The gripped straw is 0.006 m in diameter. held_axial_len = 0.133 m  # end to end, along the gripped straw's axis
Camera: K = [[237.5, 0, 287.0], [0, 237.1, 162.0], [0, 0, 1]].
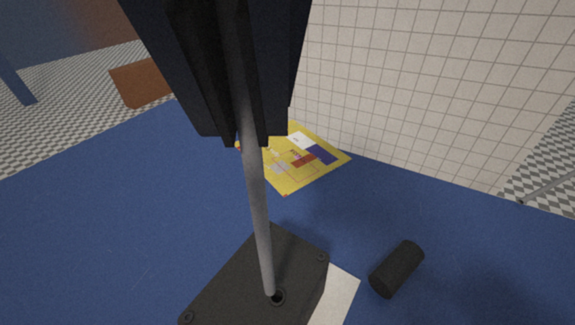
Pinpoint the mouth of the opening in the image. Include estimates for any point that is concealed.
[277, 296]

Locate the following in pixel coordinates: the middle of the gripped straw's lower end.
[270, 290]

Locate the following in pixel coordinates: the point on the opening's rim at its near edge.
[278, 302]

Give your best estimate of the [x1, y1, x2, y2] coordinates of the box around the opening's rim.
[270, 289, 283, 302]

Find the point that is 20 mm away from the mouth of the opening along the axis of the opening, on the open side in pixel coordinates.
[274, 281]

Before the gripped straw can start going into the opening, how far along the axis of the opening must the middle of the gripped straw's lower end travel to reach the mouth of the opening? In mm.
12.8 mm

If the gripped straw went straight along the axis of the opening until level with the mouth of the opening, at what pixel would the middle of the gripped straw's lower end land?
[271, 299]

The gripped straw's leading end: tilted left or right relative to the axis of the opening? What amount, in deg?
1 degree left

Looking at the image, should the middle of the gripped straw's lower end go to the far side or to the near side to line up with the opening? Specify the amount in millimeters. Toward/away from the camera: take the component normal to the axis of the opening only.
1.1 mm to the far side

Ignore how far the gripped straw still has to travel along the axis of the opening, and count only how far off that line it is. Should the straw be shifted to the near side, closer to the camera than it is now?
No

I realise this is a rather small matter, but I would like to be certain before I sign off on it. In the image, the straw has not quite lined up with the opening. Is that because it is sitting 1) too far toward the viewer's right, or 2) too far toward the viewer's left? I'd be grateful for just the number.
2

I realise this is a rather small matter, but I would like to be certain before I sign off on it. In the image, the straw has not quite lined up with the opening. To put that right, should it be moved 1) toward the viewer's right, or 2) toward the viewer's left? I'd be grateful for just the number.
1

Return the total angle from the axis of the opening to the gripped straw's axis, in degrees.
1
